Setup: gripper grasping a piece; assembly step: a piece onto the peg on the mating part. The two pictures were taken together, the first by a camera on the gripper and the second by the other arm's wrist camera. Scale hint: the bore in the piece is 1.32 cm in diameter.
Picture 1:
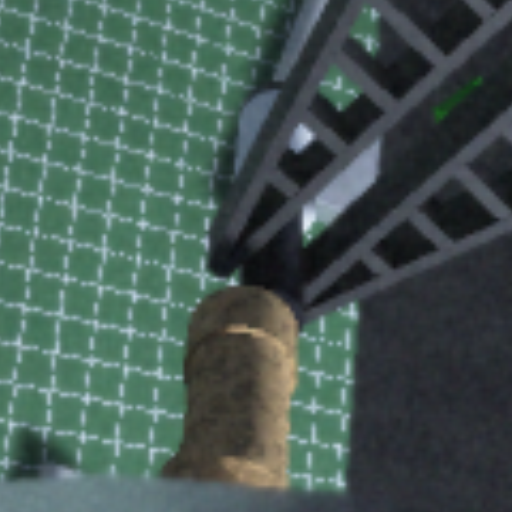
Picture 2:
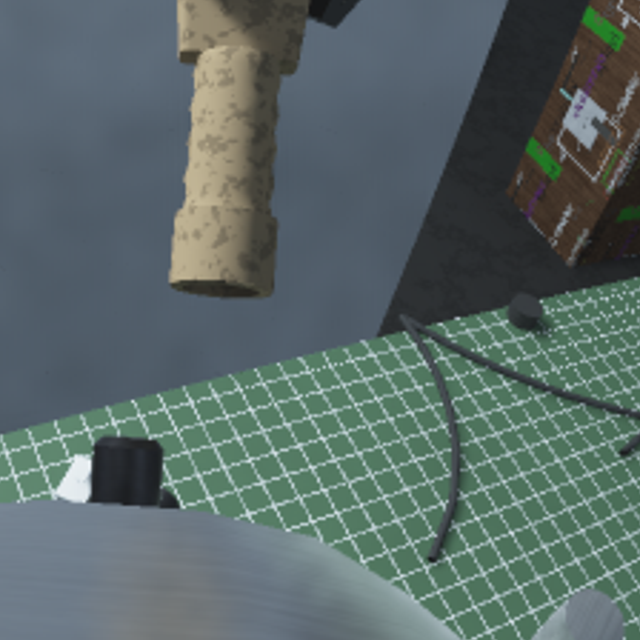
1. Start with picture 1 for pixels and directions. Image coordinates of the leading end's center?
(242, 330)

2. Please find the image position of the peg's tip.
(269, 324)

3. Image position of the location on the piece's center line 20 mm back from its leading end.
(237, 403)

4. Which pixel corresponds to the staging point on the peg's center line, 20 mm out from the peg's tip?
(267, 386)

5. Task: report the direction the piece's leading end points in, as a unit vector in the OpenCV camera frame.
[0.00, -0.60, 0.80]

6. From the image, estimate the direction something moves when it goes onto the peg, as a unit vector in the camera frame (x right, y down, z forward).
[0.00, -0.60, 0.80]

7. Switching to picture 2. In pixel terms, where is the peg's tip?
(129, 437)

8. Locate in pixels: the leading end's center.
(221, 290)

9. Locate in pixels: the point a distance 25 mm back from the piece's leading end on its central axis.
(231, 151)

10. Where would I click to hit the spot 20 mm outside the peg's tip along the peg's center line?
(138, 325)

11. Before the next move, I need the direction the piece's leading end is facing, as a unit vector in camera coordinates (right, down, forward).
[-0.08, 0.99, 0.06]

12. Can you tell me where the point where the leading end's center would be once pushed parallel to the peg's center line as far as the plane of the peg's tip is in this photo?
(209, 444)

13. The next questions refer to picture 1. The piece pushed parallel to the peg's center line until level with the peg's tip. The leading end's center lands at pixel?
(247, 251)

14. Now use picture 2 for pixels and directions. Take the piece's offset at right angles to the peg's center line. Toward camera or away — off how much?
7.8 mm toward the camera.

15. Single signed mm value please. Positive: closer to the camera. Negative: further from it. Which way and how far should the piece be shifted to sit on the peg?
-7.8

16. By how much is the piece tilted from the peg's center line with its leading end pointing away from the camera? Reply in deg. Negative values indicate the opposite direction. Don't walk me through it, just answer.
0
